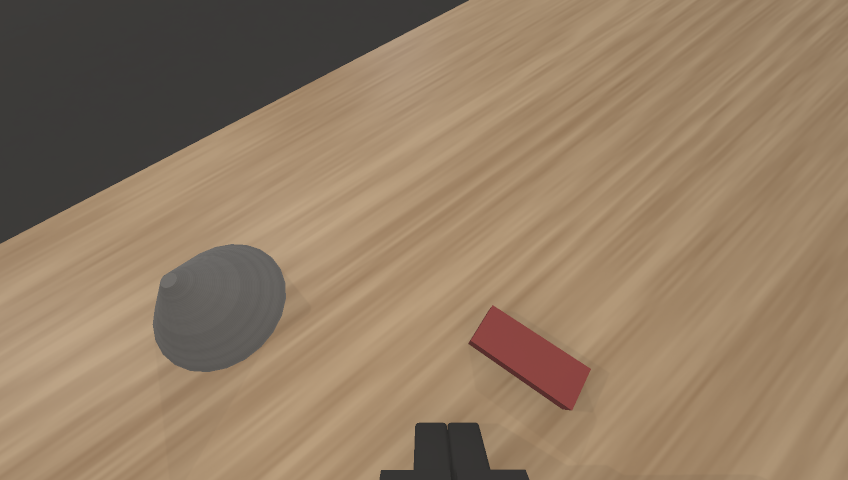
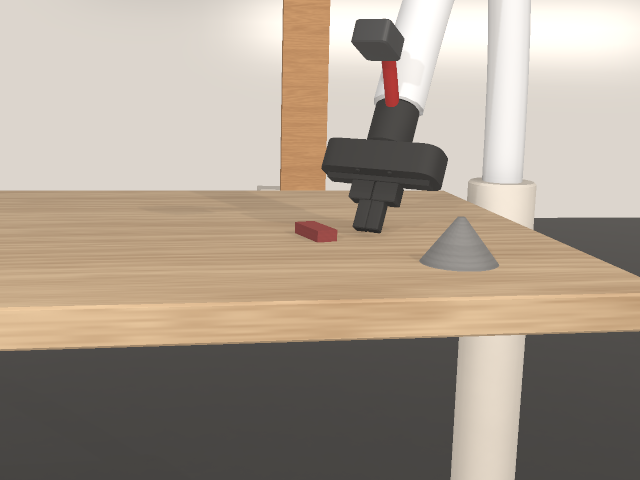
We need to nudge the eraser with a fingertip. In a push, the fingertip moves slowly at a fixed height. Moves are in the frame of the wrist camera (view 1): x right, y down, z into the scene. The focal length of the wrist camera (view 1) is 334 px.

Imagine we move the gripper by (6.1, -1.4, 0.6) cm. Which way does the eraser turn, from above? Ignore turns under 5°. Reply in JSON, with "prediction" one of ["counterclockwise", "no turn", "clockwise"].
{"prediction": "counterclockwise"}
